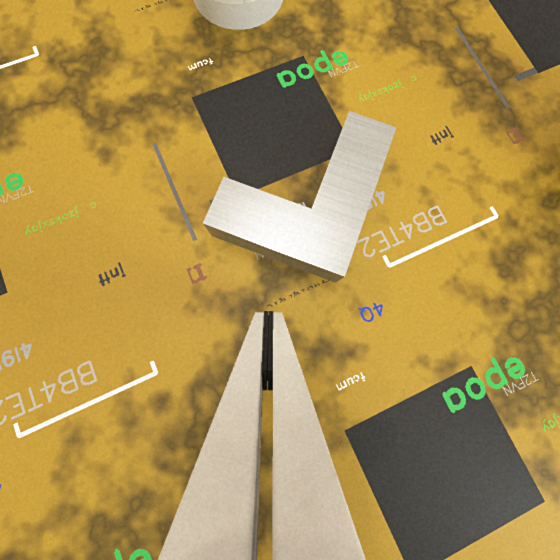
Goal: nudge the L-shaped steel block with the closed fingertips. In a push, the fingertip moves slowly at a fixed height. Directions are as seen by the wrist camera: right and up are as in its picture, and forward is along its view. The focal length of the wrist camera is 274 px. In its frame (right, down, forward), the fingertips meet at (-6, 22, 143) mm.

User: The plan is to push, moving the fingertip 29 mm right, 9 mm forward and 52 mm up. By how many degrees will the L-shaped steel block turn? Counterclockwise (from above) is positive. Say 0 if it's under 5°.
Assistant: 16

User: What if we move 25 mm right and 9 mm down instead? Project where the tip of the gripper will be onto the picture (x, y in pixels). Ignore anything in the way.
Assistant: (317, 339)

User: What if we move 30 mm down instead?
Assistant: (268, 378)

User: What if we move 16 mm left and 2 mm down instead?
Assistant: (238, 324)
